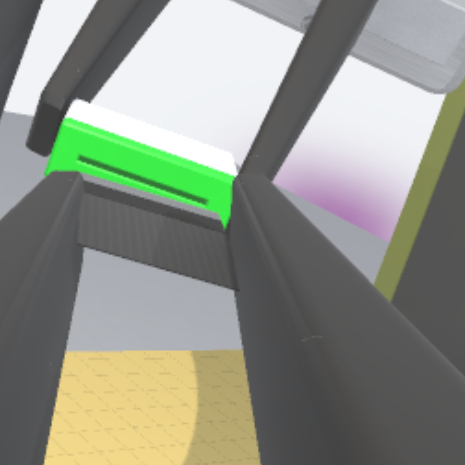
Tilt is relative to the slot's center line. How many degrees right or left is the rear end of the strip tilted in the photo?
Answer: 4° right.
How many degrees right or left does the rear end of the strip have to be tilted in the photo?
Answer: 4° left.
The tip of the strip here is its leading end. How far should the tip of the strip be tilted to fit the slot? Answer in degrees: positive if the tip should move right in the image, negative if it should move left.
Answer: +4°
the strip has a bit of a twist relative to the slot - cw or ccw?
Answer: ccw
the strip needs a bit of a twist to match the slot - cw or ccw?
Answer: cw
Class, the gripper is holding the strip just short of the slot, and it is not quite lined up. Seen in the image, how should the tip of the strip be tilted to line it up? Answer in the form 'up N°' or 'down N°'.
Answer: down 2°
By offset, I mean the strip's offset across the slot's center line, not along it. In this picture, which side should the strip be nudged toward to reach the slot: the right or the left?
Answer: It should be nudged toward the left.
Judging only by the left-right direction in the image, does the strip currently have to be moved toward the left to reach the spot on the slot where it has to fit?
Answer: Yes
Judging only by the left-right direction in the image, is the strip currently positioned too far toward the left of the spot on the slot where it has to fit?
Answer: No
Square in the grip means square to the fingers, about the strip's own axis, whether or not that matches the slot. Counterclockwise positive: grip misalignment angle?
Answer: -17°
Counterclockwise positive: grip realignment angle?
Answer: +17°
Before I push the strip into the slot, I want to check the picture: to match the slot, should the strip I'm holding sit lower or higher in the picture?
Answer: lower
